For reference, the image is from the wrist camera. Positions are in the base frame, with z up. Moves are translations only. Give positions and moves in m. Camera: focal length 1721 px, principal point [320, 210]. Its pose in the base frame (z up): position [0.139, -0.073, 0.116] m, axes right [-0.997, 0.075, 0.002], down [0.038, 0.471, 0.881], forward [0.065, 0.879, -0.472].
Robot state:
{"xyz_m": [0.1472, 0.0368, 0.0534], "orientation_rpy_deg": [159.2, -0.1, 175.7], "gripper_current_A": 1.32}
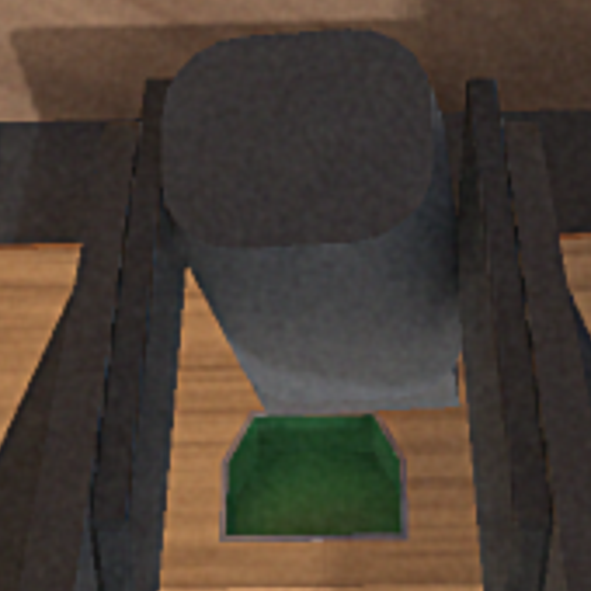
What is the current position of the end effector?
[0.1472, 0.0368, 0.0534]
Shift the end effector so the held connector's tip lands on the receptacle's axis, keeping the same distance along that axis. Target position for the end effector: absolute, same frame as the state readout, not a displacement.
[0.1523, 0.0366, 0.0572]
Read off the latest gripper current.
1.32 A
